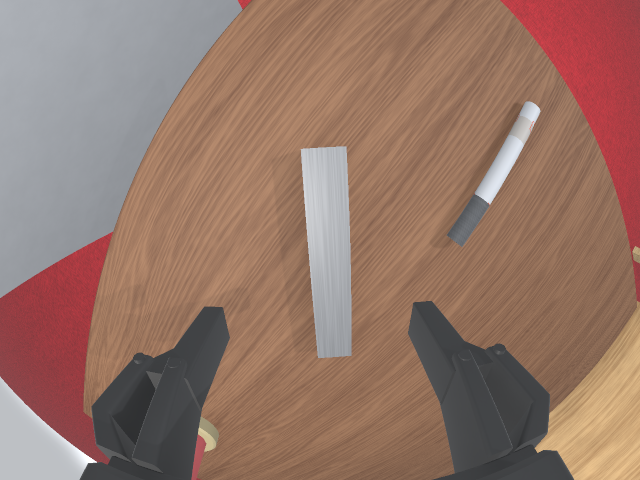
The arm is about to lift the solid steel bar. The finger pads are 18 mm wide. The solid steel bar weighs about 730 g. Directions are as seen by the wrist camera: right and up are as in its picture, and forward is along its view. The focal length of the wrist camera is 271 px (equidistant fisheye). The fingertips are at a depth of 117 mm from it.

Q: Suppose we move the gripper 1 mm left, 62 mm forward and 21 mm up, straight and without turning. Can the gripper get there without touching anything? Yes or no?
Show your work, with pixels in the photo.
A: Path of the gripper's tip: [318, 324] to [317, 265]
Height above the table: 94 mm to 29 mm
Nothing is in the way.
Answer: Yes
